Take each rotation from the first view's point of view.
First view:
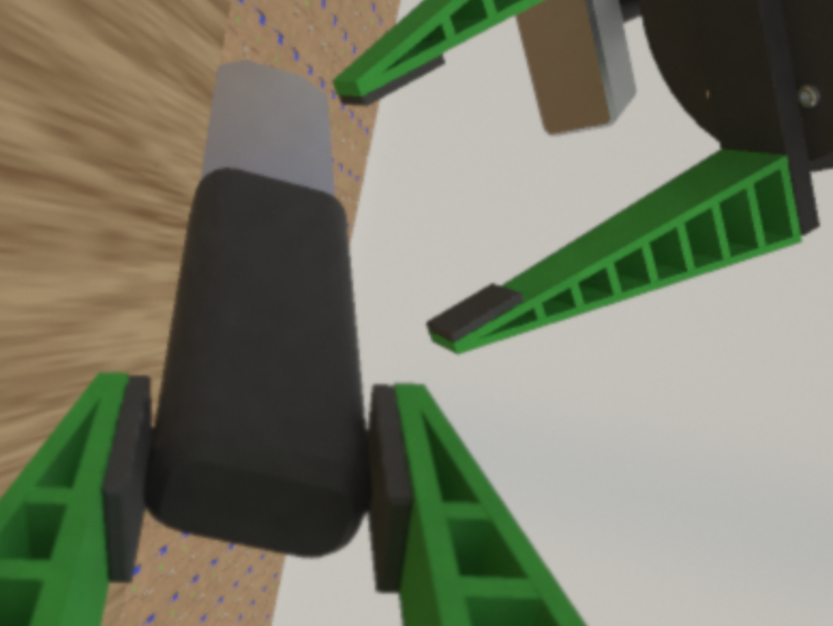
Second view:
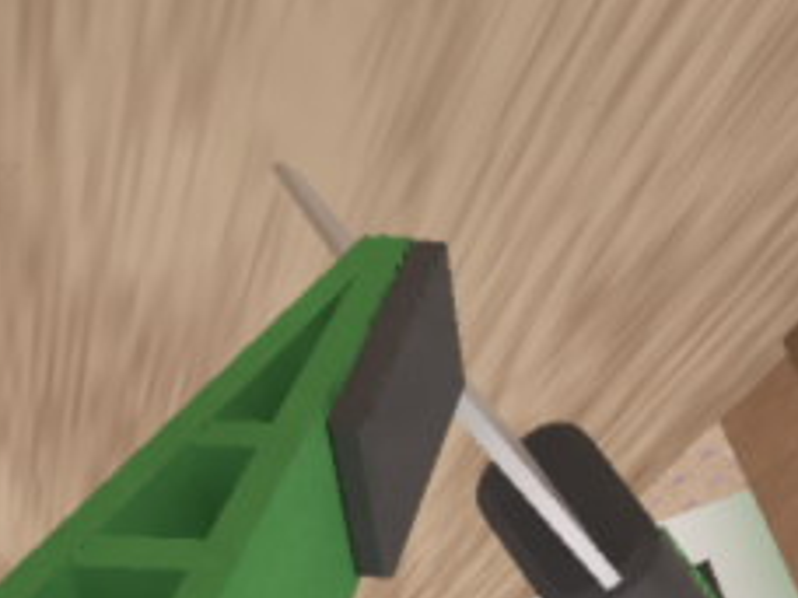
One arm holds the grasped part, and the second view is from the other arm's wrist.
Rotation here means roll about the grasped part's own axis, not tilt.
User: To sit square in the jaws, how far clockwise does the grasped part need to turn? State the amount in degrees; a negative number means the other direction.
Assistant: -14
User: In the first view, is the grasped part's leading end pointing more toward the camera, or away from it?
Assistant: Away
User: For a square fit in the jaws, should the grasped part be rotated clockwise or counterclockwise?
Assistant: Counterclockwise
